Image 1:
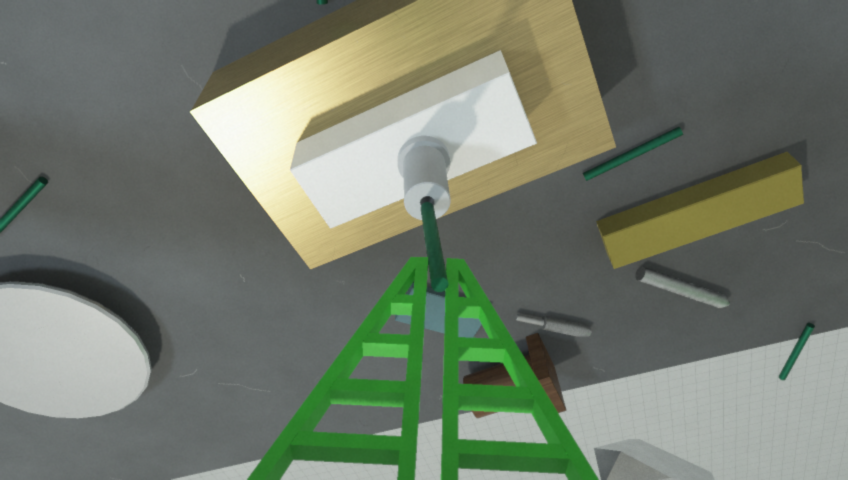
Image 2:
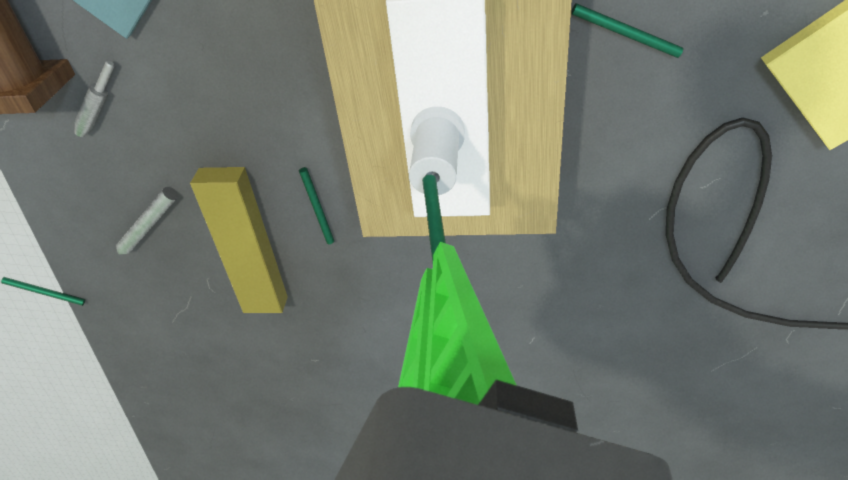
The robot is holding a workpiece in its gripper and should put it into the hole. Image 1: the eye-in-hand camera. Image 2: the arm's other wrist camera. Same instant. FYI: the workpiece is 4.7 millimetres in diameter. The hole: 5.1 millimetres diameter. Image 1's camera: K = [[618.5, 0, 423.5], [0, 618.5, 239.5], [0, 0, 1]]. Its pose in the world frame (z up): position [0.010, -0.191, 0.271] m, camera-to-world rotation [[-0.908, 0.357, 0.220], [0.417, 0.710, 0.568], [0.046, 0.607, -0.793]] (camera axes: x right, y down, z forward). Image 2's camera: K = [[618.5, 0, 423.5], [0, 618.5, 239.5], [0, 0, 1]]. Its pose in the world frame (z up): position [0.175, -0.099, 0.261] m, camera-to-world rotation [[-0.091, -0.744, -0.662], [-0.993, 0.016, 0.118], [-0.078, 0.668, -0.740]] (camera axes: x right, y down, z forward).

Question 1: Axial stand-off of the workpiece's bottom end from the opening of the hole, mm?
2.0 mm
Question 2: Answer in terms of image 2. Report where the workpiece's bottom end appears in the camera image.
(429, 179)
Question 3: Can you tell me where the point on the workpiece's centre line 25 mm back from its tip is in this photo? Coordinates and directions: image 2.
(436, 233)
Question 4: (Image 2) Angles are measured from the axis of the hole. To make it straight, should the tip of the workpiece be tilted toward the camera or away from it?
The tip should be tilted 4° away from the camera.
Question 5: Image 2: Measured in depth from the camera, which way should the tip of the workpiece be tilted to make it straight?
Away from the camera
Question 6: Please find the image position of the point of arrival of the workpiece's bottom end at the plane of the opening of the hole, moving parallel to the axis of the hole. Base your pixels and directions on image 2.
(429, 176)
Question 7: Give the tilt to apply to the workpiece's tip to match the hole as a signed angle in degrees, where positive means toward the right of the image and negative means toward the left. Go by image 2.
+10°
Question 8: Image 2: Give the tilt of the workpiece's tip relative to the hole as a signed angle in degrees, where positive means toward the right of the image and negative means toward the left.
-10°
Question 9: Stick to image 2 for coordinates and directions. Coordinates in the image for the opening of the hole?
(432, 177)
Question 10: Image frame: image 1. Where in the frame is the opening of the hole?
(427, 202)
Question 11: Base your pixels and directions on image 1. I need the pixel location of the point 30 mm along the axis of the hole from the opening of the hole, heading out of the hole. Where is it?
(432, 256)
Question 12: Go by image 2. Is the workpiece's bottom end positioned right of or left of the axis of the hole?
left
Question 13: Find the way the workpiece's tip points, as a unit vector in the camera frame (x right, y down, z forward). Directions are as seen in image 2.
[-0.09, -0.72, 0.69]
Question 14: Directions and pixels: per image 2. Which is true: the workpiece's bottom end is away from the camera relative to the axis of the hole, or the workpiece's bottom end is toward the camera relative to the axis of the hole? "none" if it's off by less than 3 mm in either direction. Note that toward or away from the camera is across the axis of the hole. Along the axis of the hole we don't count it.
none
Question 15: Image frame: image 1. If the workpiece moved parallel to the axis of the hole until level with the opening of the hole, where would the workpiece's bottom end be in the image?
(426, 204)
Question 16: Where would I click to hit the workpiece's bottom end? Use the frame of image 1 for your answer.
(427, 208)
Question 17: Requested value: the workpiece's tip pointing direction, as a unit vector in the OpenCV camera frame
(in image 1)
[-0.06, -0.46, 0.89]
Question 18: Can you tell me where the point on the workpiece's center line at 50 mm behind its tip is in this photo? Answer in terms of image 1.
(439, 282)
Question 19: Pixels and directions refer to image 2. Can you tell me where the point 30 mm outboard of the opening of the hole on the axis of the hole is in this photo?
(425, 236)
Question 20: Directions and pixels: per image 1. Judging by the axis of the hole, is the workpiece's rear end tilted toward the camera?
yes
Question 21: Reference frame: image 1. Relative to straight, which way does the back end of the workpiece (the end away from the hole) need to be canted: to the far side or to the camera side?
Far side
